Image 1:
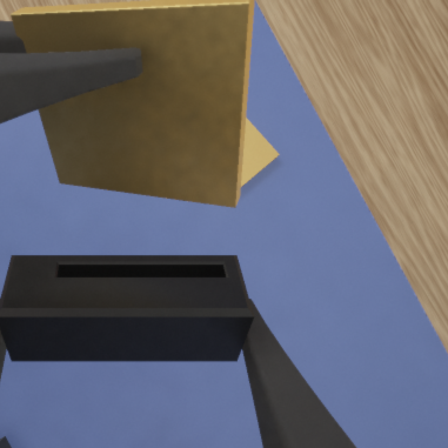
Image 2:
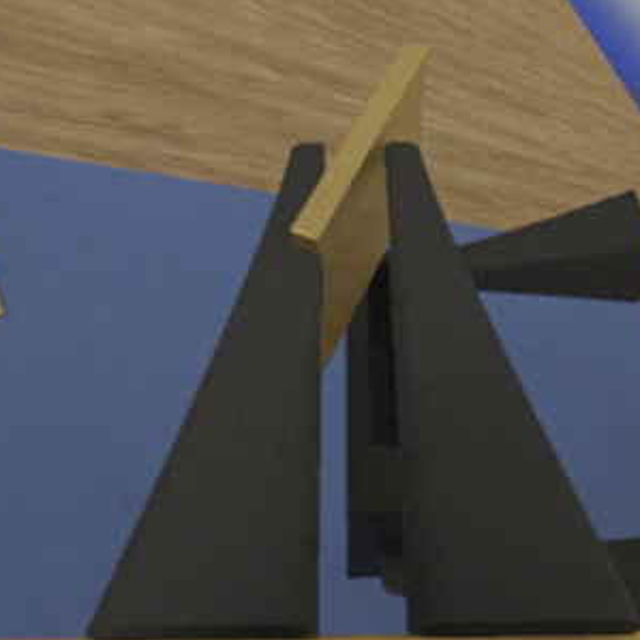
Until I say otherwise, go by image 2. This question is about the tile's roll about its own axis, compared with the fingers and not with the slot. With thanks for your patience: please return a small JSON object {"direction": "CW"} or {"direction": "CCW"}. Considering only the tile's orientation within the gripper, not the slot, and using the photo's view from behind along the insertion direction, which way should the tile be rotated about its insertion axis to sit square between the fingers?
{"direction": "CCW"}
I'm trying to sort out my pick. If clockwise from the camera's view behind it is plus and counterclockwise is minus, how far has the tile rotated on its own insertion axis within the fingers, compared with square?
24°
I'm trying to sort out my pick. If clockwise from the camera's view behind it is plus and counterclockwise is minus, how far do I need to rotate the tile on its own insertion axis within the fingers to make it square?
-24°
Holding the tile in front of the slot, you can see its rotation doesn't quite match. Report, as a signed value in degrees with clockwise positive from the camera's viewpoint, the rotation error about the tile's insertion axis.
+24 degrees
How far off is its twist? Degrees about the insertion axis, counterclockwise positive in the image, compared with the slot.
-24
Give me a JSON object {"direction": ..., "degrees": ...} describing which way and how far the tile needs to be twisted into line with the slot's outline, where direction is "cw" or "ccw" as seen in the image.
{"direction": "ccw", "degrees": 24}
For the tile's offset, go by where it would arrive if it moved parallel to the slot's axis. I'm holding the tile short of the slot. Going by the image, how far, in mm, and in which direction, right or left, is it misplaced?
5.1 mm, left
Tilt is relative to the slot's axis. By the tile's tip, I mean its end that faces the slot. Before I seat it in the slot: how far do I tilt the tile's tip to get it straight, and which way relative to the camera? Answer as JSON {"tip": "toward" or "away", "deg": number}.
{"tip": "toward", "deg": 8}
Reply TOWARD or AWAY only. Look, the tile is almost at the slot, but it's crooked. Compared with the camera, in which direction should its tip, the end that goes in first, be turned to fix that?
TOWARD
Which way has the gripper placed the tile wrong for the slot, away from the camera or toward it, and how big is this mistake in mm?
Toward the camera, 0.7 mm.
